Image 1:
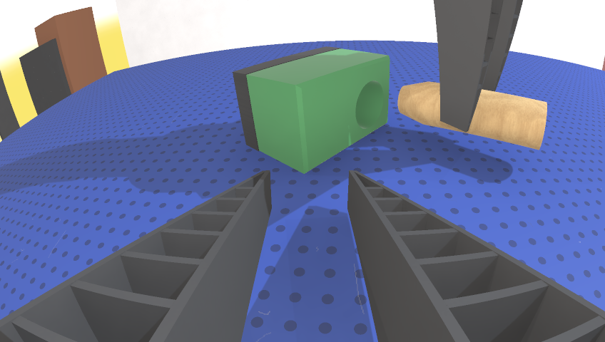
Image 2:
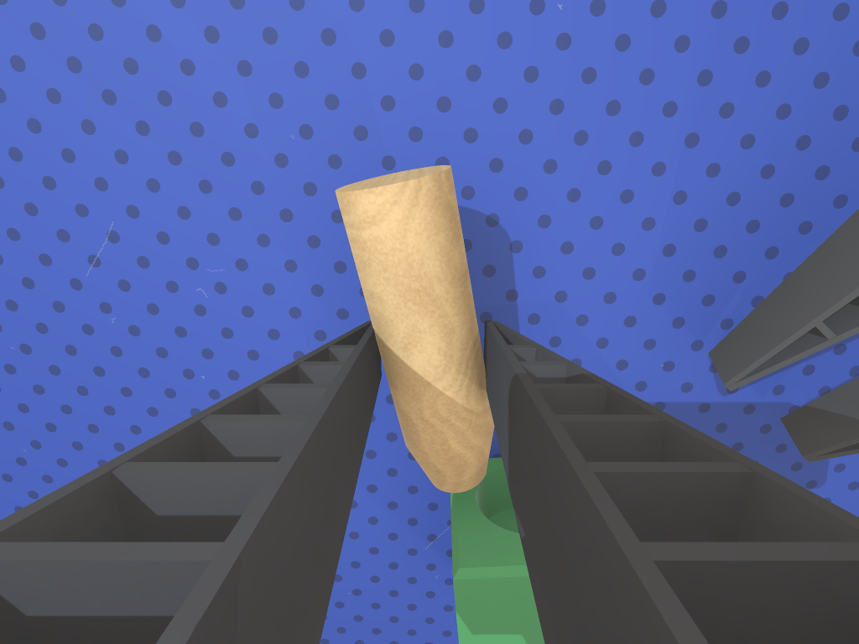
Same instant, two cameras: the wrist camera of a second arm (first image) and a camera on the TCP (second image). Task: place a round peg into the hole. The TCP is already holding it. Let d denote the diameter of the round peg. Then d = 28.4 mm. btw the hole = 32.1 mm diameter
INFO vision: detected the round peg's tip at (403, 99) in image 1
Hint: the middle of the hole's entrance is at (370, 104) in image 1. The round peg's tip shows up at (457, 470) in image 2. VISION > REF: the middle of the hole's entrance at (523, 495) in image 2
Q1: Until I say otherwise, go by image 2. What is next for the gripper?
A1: Swing the round peg's back end 6° to the right and 5° away from the viewer, pivoting on its tip. Shift the round peg 0.0213 m to the right and 0.0024 m away from the viewer. Then push it straight in.
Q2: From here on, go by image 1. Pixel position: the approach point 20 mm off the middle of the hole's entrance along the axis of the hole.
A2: (397, 112)
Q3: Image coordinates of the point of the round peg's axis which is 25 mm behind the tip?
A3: (438, 105)
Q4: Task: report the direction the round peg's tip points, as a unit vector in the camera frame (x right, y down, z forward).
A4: [-0.77, -0.23, 0.60]
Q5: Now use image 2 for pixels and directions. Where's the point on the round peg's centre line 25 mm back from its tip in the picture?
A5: (444, 408)
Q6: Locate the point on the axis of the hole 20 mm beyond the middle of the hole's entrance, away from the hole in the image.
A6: (522, 445)
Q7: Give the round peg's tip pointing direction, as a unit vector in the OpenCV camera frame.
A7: [0.19, 0.90, 0.40]
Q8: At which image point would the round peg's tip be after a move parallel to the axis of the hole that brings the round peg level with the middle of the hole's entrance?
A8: (460, 500)
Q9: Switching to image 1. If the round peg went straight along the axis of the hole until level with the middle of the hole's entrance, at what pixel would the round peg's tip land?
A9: (387, 95)
